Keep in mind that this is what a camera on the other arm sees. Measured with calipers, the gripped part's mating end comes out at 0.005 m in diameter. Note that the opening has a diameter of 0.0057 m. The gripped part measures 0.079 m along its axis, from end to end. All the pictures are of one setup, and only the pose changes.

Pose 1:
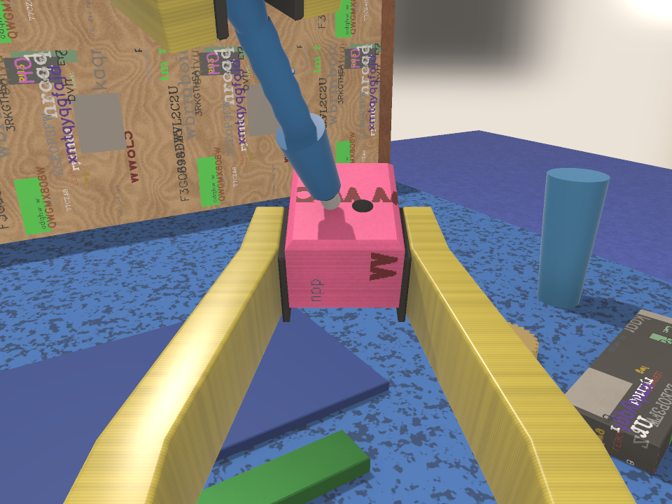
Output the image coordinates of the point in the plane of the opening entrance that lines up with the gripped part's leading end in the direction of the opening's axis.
(331, 206)

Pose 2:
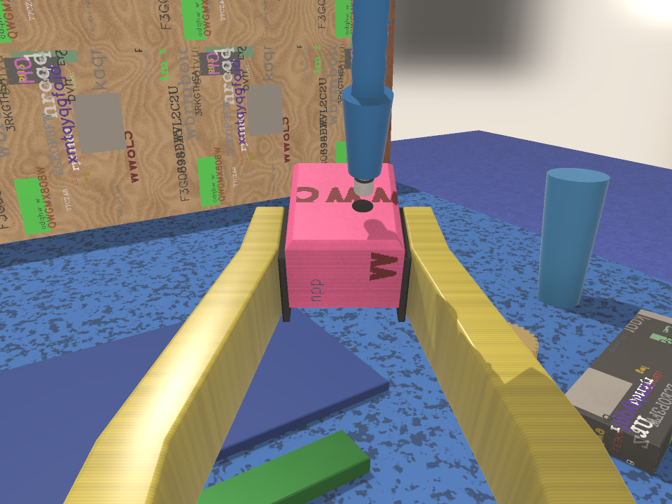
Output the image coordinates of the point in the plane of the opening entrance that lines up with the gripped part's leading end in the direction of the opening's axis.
(362, 210)

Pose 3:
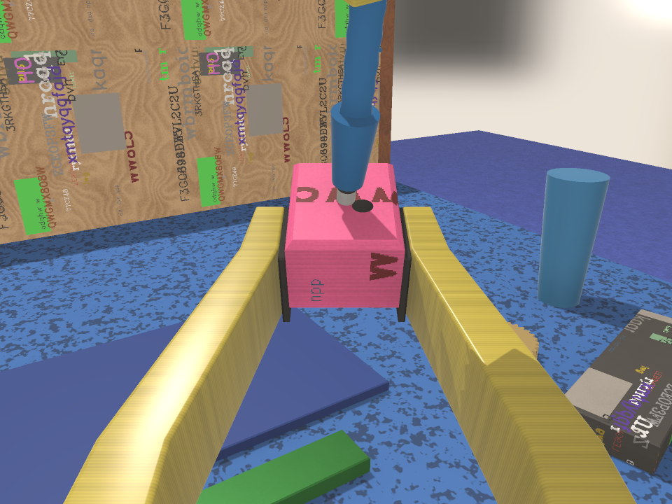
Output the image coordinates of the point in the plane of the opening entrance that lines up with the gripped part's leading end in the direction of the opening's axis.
(345, 200)

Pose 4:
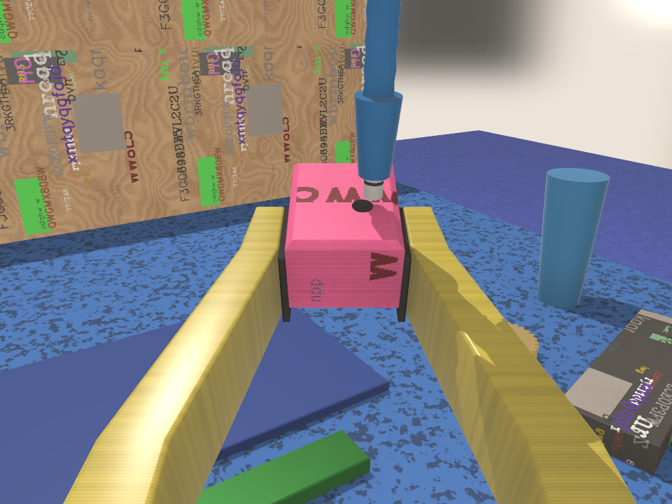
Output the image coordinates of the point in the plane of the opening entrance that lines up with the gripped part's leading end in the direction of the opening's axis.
(372, 204)

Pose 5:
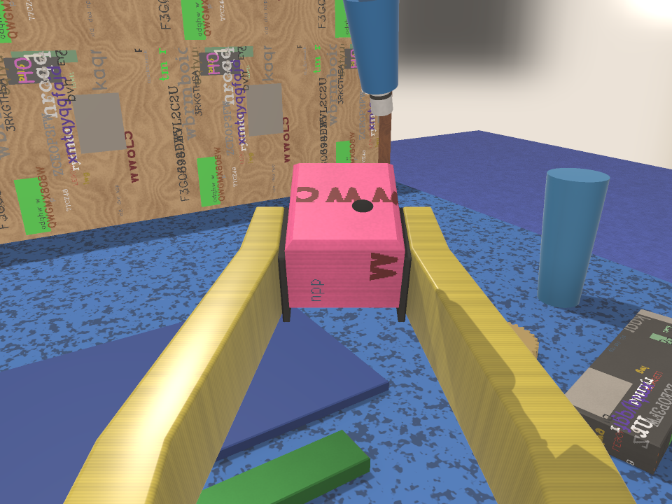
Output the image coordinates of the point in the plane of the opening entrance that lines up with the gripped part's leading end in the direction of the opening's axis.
(376, 205)

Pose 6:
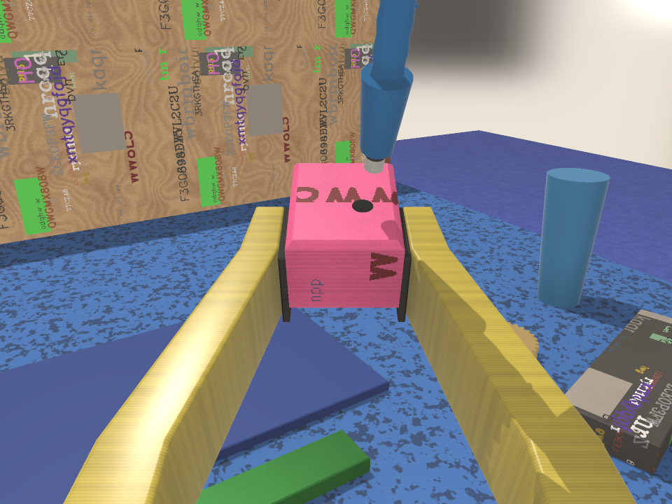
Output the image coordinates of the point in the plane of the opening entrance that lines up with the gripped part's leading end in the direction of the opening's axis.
(371, 201)

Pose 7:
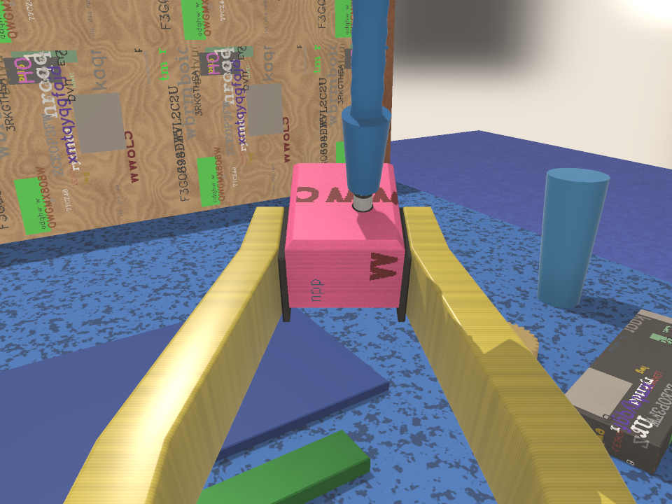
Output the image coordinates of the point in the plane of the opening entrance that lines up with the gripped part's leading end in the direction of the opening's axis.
(362, 205)

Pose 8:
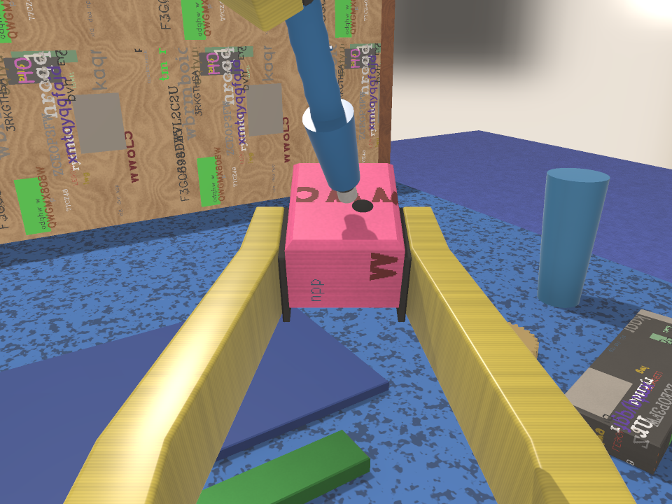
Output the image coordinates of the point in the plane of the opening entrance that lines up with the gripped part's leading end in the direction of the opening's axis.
(347, 209)
